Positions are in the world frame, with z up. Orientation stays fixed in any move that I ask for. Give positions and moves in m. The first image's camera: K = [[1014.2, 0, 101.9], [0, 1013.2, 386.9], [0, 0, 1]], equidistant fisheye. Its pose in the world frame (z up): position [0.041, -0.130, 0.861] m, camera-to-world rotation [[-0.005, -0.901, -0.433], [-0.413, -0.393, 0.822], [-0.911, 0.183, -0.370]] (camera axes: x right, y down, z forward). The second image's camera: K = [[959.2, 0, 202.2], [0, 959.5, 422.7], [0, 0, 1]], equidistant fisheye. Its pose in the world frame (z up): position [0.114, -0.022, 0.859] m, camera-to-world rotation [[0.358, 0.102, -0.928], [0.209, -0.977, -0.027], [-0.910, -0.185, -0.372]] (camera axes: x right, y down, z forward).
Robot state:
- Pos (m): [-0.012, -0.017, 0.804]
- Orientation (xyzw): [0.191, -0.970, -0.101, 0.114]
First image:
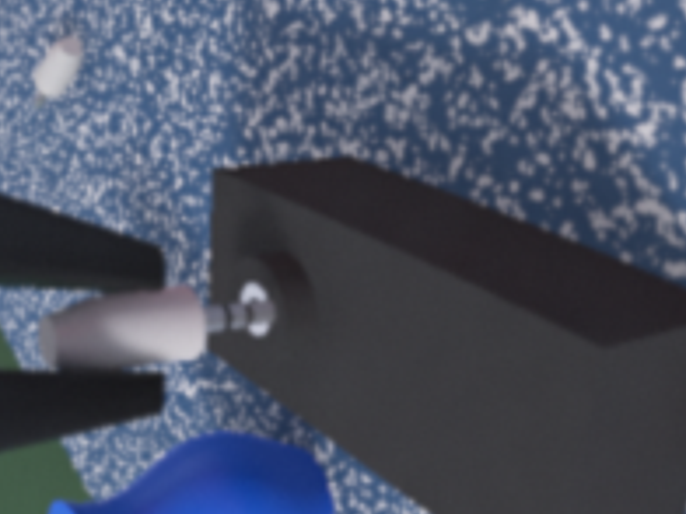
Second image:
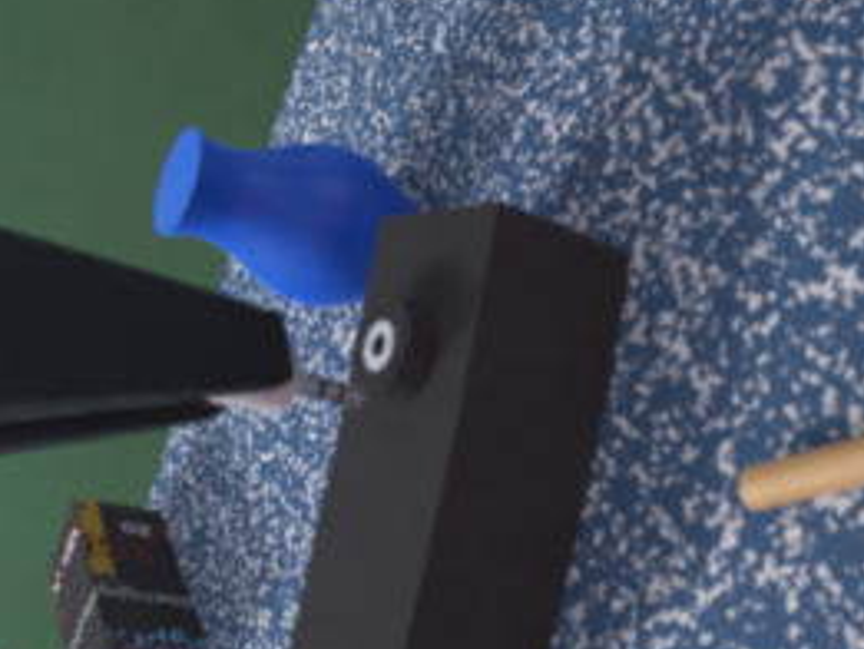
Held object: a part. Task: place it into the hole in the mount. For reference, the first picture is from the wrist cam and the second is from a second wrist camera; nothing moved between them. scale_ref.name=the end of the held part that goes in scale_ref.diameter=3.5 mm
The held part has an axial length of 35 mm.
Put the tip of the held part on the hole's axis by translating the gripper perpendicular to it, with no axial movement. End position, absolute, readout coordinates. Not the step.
[-0.015, -0.008, 0.804]
